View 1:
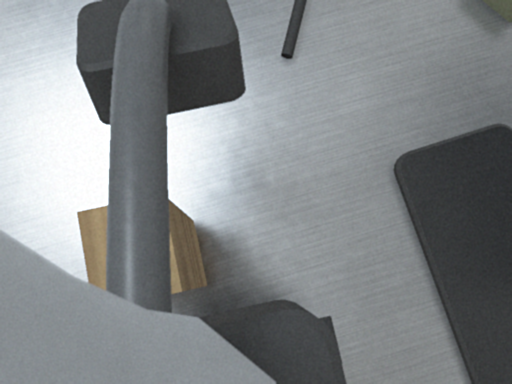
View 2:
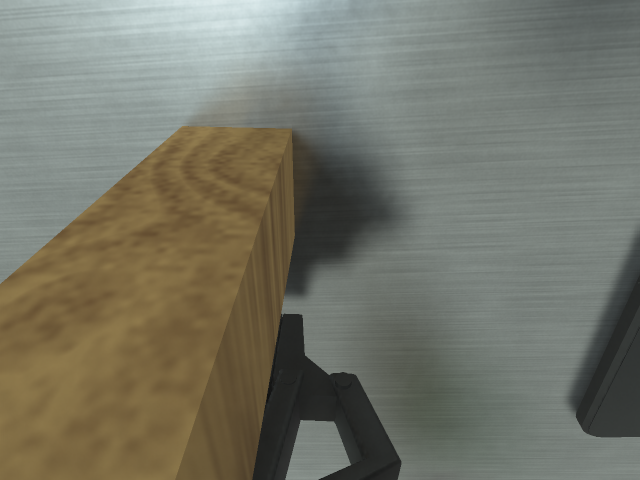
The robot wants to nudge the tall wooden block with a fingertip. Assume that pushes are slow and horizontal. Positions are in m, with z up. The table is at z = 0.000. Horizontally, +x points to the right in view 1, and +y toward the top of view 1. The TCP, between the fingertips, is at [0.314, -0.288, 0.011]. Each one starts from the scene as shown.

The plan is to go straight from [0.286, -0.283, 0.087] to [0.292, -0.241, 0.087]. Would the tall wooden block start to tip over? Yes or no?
Yes

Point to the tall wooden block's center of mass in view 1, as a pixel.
[154, 255]

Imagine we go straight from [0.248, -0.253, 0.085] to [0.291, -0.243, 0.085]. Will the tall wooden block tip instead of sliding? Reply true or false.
true
